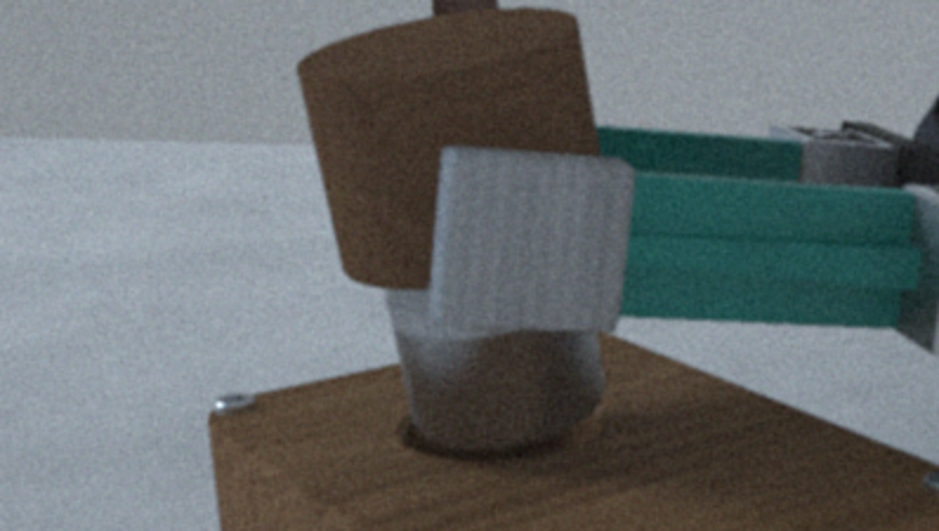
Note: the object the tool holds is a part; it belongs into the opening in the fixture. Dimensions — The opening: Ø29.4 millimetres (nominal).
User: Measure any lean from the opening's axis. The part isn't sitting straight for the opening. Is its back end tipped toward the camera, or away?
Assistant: Toward

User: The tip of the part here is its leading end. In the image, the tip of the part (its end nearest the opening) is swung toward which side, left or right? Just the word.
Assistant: right

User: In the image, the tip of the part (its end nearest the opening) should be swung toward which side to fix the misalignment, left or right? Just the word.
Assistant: left

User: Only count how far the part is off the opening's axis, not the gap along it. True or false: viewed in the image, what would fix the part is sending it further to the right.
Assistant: False

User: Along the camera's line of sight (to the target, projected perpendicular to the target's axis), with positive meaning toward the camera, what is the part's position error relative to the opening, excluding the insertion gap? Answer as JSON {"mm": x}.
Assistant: {"mm": 7.2}
